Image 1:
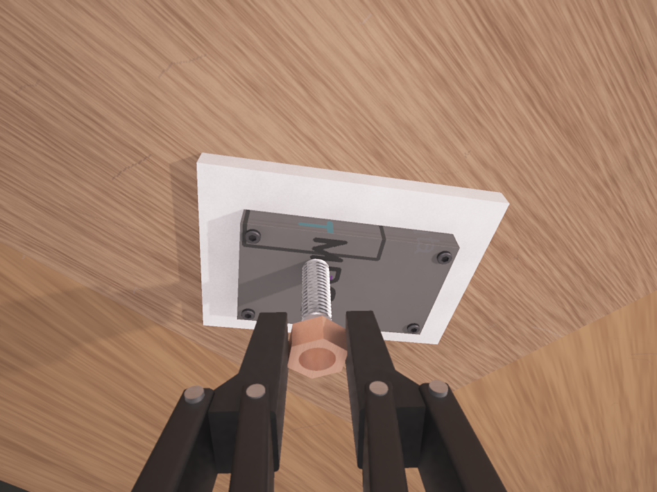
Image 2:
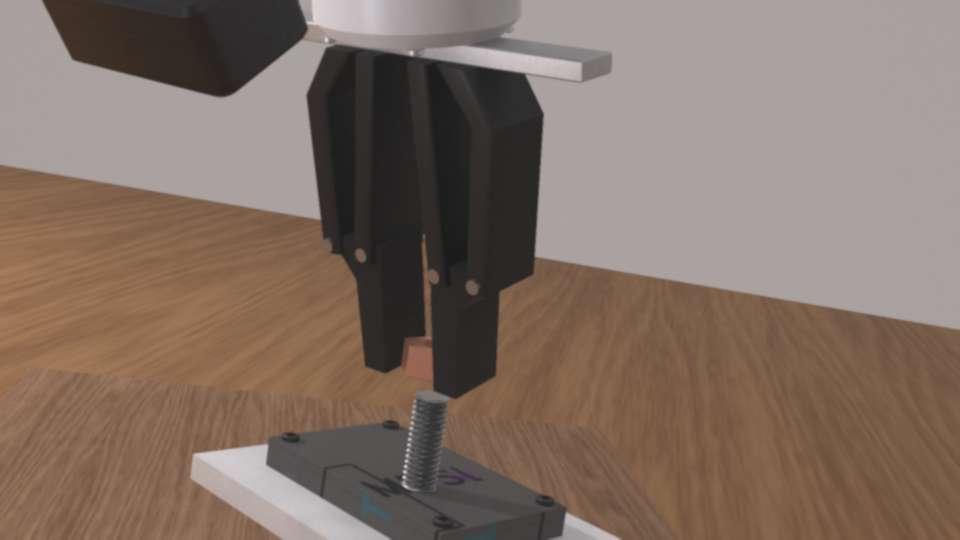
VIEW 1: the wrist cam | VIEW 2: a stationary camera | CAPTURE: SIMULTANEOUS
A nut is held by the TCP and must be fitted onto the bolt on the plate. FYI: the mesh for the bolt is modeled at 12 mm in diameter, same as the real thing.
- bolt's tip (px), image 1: (316, 323)
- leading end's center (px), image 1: (316, 336)
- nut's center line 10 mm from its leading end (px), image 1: (317, 359)
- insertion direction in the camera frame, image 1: [-0.03, -0.61, 0.79]
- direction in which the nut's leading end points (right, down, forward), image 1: [-0.05, -0.61, 0.79]
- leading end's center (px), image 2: (431, 374)
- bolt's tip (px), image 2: (432, 395)
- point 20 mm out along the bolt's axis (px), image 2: (440, 337)
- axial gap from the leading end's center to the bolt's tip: 8 mm
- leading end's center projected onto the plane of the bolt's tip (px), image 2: (428, 396)
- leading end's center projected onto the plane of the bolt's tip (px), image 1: (316, 320)
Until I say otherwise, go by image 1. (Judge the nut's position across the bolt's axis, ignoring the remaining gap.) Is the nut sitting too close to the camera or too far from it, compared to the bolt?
Too close
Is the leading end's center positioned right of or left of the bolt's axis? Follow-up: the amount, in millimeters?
0 mm
